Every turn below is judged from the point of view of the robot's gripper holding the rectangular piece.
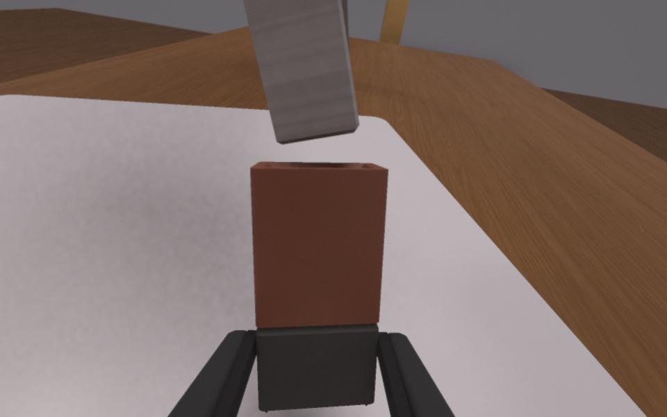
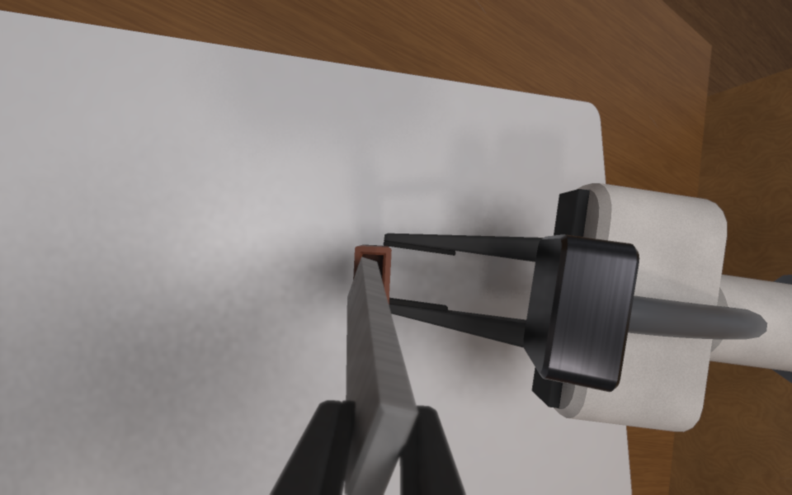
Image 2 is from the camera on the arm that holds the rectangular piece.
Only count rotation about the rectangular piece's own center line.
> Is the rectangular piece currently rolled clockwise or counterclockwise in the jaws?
clockwise
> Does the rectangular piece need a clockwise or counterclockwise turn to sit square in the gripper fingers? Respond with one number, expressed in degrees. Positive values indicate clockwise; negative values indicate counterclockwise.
-17
